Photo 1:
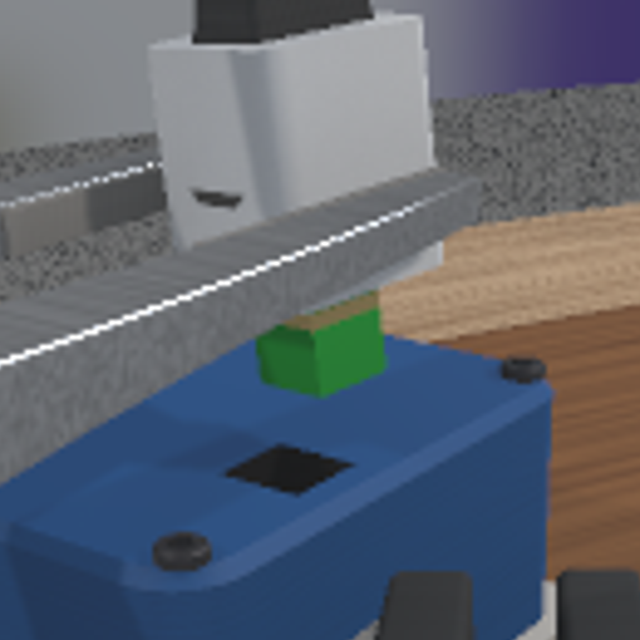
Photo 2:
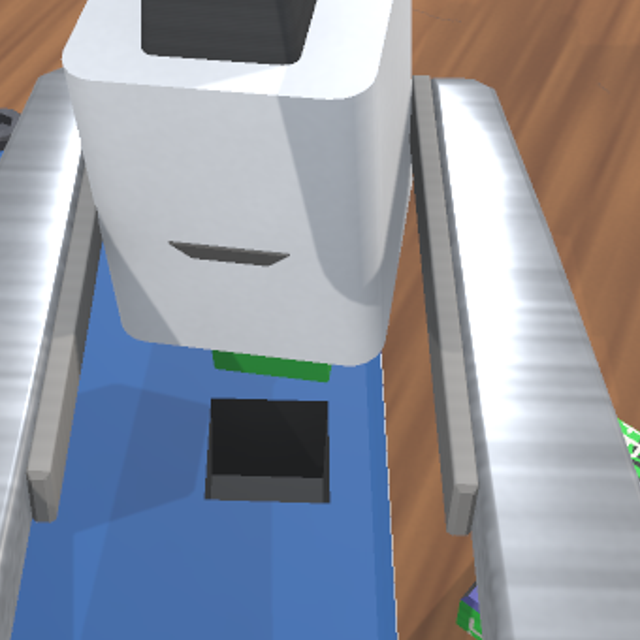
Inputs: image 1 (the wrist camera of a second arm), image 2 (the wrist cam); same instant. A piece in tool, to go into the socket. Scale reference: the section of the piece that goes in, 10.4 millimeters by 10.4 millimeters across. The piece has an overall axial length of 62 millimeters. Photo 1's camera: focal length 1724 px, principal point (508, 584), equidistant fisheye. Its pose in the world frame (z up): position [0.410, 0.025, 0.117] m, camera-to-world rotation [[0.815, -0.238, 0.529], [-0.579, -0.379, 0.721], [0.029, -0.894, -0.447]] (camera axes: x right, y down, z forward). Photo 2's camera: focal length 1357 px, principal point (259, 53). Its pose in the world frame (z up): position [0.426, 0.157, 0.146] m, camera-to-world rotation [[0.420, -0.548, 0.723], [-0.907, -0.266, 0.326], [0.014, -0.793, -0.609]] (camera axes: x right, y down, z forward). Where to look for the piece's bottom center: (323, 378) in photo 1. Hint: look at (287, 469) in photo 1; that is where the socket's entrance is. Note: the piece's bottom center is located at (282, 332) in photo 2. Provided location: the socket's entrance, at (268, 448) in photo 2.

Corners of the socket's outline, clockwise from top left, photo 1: (219, 474), (279, 443), (356, 464), (296, 496)
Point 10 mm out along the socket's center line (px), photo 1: (286, 387)
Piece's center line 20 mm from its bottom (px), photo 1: (304, 210)
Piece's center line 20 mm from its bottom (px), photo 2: (266, 180)
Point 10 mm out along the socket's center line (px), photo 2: (270, 379)
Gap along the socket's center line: 9.7 mm
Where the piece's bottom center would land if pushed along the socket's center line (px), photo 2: (280, 399)
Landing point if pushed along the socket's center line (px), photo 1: (324, 455)

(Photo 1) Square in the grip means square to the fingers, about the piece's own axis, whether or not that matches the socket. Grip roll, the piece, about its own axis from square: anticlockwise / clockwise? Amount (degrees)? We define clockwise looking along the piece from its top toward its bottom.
10 degrees clockwise

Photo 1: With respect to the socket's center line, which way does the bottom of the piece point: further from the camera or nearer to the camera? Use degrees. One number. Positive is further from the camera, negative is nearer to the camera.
-1

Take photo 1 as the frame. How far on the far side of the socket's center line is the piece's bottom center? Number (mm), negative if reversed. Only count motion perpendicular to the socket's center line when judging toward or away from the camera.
3.9

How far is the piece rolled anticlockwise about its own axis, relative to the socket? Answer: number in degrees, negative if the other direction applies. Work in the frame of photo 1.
-10

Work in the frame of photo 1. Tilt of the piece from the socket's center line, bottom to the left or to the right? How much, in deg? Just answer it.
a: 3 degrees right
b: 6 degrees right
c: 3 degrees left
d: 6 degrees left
b

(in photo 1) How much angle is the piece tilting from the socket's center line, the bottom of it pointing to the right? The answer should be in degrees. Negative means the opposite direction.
6
